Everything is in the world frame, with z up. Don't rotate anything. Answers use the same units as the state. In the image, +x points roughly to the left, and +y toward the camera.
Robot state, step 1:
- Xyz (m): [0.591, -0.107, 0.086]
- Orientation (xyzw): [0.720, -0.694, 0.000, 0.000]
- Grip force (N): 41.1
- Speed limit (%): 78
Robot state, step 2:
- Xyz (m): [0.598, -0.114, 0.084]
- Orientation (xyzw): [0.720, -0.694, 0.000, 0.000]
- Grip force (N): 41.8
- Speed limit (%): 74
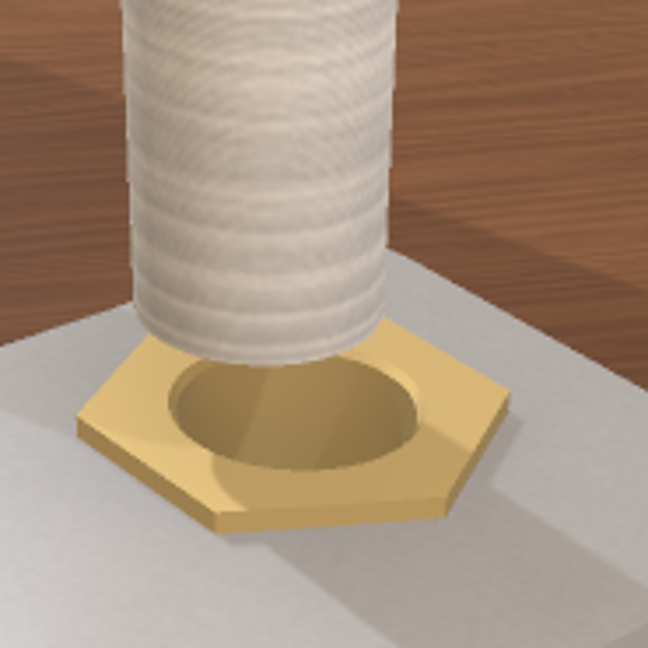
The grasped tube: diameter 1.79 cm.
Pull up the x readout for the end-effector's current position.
0.598

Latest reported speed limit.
74%

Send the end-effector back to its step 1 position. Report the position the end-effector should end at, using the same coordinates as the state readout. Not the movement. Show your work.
Now at [0.598, -0.114, 0.084]
Move by [-0.007, 0.007, 0.002]
x: 0.598 - 0.007 = 0.591
y: -0.114 + 0.007 = -0.107
z: 0.084 + 0.002 = 0.086
So: [0.591, -0.107, 0.086]
